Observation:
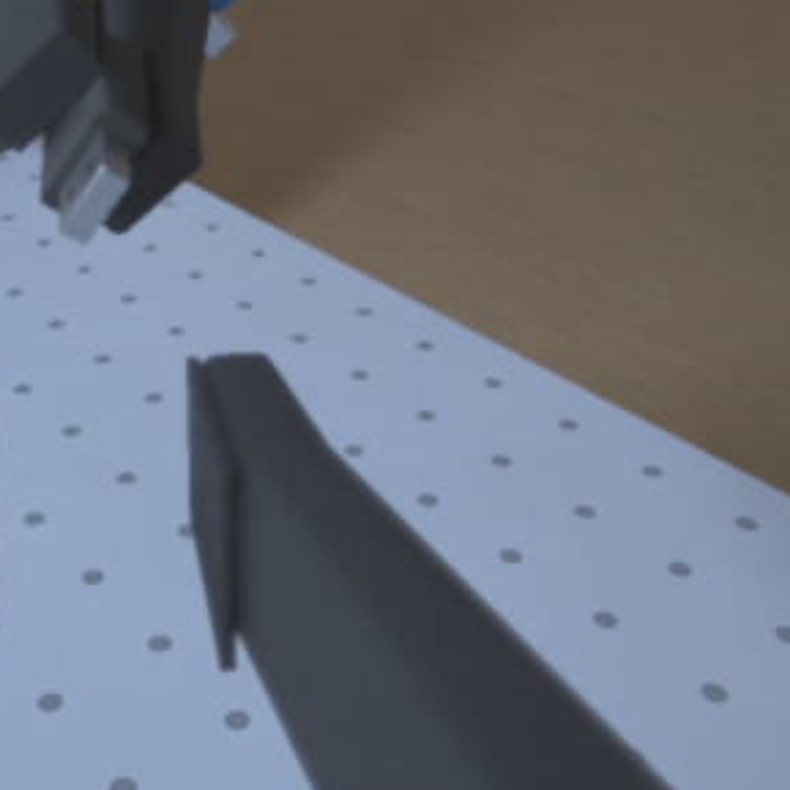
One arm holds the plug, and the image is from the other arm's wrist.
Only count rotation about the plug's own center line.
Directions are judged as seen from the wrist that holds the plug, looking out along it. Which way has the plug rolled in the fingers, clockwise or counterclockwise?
Clockwise
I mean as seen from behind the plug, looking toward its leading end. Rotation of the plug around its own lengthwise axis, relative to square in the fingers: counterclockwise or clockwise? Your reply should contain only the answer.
Clockwise
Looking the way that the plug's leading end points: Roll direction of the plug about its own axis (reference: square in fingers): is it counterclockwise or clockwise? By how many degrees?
Clockwise, 14 deg
